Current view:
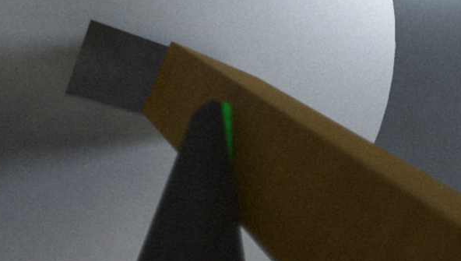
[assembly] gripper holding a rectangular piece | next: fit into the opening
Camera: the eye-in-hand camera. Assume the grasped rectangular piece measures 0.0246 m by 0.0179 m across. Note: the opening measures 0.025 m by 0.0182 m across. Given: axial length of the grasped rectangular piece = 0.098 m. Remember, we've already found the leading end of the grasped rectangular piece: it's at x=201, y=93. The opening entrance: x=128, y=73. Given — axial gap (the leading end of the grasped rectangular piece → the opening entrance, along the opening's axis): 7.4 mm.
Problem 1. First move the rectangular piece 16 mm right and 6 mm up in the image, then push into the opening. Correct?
Not yet. That move goes the wrong way. Swing the rectangular piece's rear end 5° right and 2° down in the image, pivoting on its tip. Twist it 3° counterclockwise, as seen from its rear end. Shift the rectangular piece 16 mm left and 6 mm up in the image. Then slide it straight in.

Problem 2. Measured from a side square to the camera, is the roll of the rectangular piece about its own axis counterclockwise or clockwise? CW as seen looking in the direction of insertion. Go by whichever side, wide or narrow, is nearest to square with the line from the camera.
Counterclockwise

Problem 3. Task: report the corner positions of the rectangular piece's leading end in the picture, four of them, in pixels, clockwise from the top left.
x=171, y=40, x=257, y=77, x=228, y=141, x=141, y=111

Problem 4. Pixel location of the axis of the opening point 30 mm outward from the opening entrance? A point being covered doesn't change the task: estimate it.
x=177, y=113

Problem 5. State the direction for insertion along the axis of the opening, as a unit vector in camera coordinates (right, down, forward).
[-0.48, -0.35, 0.80]

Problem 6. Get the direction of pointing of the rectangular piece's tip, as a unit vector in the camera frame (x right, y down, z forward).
[-0.41, -0.33, 0.85]

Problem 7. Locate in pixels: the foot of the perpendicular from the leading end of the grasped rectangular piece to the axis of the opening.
x=138, y=81

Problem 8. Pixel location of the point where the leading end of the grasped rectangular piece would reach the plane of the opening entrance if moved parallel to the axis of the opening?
x=189, y=85
